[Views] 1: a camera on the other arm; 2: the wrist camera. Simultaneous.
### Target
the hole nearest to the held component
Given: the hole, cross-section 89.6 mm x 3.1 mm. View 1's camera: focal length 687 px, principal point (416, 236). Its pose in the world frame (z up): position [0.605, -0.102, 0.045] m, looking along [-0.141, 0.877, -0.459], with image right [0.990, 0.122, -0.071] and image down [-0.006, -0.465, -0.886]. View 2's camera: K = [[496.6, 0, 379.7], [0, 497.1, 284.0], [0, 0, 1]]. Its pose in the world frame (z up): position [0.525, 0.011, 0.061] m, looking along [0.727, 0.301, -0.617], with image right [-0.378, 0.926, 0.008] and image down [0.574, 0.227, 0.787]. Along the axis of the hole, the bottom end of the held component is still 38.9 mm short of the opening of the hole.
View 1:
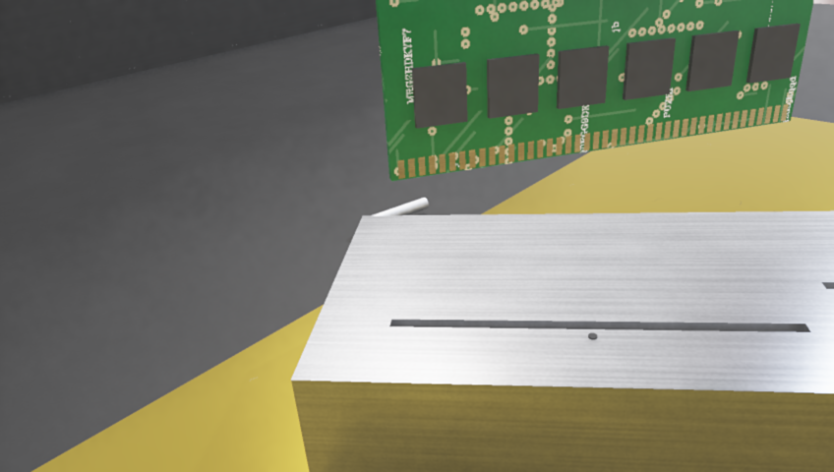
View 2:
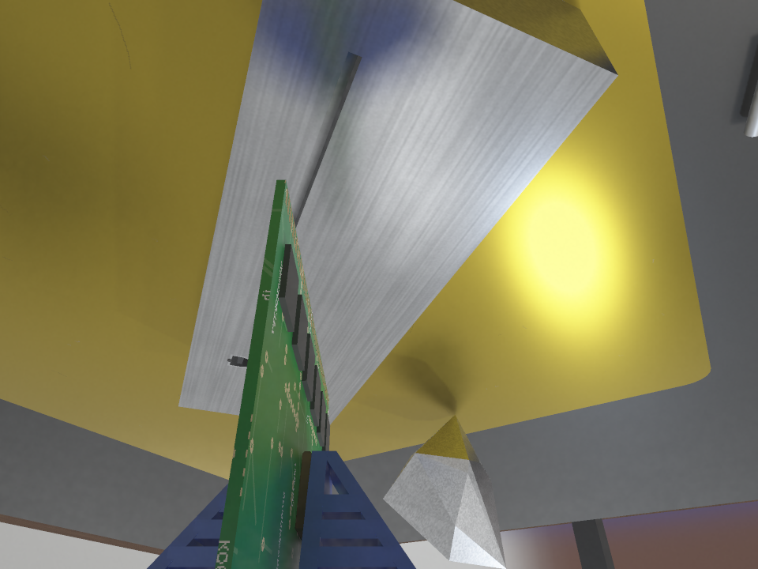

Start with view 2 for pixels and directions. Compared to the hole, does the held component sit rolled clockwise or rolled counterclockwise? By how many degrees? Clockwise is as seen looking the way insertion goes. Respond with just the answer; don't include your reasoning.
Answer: 22.2° counterclockwise

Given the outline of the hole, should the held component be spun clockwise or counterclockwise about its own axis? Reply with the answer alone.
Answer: Clockwise

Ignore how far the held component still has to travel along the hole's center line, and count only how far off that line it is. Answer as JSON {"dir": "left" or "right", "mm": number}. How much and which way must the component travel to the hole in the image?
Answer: {"dir": "left", "mm": 6.0}

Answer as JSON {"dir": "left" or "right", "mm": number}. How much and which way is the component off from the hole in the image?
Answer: {"dir": "right", "mm": 6.0}

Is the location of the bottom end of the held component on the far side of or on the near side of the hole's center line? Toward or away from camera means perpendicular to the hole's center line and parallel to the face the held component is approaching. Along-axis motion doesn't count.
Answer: Far side

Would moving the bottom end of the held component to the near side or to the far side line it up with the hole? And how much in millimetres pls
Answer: 2.4 mm to the near side

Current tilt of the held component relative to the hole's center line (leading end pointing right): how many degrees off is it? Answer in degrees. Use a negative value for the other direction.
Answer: -0.8

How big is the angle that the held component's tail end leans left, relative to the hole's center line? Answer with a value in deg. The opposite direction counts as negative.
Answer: -0.8

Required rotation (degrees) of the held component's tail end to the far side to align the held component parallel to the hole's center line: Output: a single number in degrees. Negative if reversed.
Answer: -1.0
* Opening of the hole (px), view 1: (590, 325)
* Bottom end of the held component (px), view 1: (602, 148)
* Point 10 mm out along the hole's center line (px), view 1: (592, 286)
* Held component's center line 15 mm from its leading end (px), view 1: (607, 74)
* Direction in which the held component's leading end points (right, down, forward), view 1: [0.06, 0.89, 0.45]
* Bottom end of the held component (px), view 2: (310, 321)
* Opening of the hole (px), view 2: (301, 199)
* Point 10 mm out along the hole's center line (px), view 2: (297, 224)
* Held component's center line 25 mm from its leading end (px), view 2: (302, 422)
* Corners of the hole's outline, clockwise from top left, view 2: (347, 54), (361, 60), (272, 289), (263, 287)
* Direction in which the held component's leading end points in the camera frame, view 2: [-0.02, -0.80, 0.60]
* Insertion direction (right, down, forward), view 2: [-0.01, -0.79, 0.62]
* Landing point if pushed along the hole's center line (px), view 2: (321, 208)
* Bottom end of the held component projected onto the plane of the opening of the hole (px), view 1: (593, 309)

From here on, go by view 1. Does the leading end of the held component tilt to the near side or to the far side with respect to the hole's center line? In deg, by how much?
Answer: 1.1° to the near side
